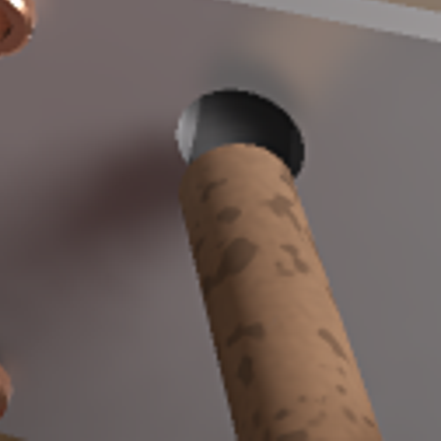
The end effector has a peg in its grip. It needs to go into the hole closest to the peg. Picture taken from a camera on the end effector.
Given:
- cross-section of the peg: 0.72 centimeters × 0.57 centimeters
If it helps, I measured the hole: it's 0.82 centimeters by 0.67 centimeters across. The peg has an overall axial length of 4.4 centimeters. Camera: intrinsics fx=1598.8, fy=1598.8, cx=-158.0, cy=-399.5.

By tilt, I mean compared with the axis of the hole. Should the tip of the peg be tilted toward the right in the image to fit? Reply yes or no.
yes

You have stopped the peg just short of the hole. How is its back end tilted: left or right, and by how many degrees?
Right, 17°
